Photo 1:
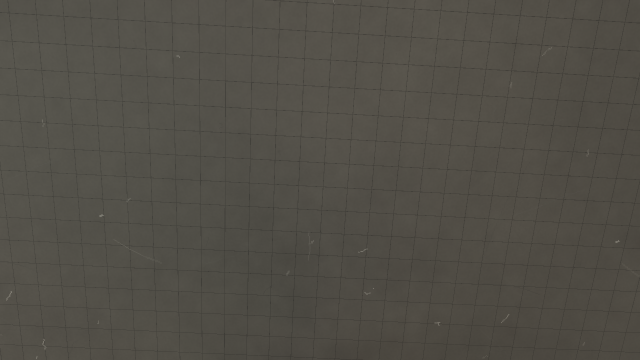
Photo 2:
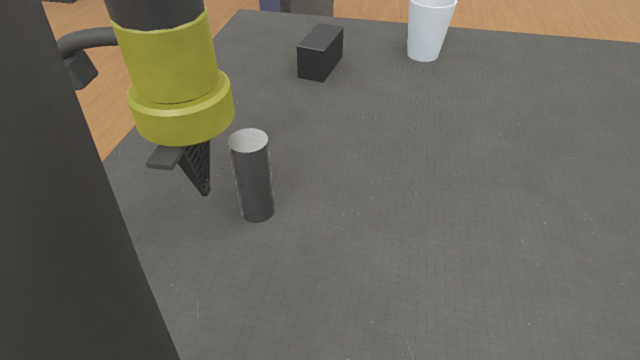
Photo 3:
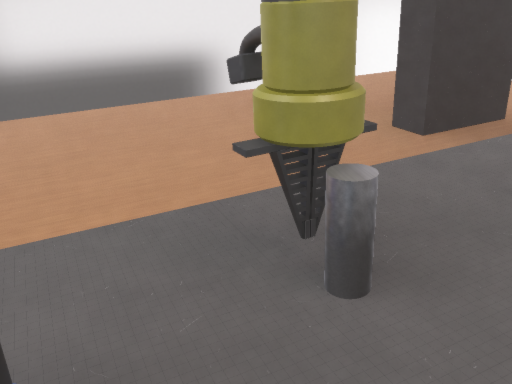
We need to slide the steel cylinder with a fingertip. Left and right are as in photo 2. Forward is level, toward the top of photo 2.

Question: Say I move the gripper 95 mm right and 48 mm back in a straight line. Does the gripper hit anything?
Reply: Yes
